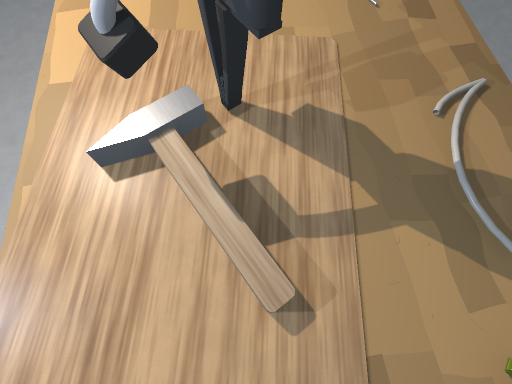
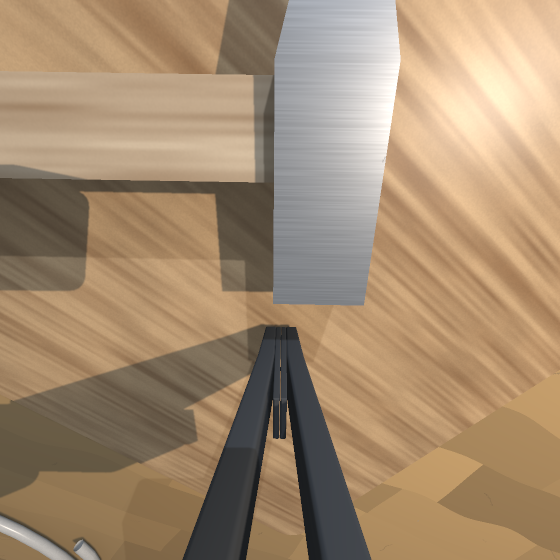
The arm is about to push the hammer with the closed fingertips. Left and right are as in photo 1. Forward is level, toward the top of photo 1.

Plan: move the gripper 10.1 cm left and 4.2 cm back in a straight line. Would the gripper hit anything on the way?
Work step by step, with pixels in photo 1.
Path of the gripper's tip: (231, 103) to (135, 133)
Height above the table: 0.4 cm to 0.4 cm
After 2.7 cm, a finger hits the hammer at (193, 91).
Answer: Yes.
